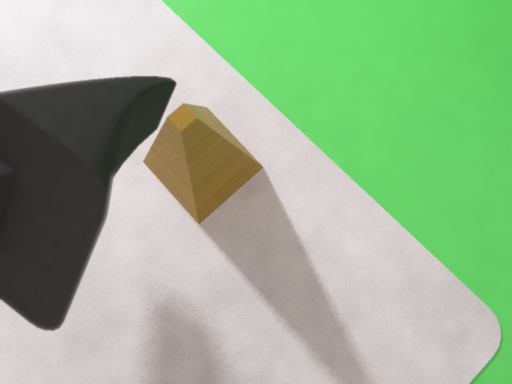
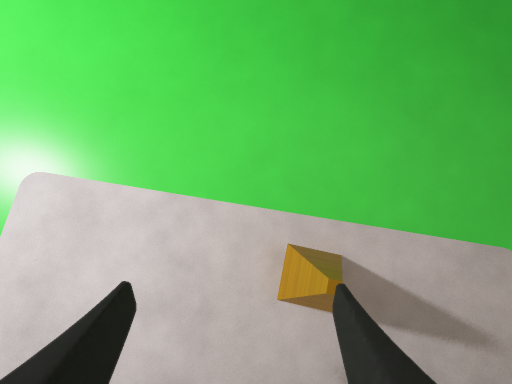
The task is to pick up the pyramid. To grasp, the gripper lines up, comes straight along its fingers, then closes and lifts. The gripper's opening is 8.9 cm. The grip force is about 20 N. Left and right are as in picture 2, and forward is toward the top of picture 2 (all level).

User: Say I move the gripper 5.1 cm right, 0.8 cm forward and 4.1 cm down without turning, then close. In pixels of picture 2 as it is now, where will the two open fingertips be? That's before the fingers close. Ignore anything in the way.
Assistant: [250, 270] and [399, 272]

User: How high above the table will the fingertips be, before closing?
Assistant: 3.7 cm

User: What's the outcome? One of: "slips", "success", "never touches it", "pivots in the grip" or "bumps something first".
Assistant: success

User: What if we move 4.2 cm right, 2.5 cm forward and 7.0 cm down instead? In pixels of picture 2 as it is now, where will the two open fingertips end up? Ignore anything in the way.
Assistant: [239, 244] and [364, 245]

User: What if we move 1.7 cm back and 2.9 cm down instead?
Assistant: [154, 321] and [321, 323]

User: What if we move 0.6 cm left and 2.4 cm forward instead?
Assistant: [127, 240] and [318, 242]

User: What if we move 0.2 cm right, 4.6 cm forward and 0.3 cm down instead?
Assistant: [149, 195] and [329, 197]

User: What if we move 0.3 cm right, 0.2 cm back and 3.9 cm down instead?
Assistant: [168, 289] and [321, 290]
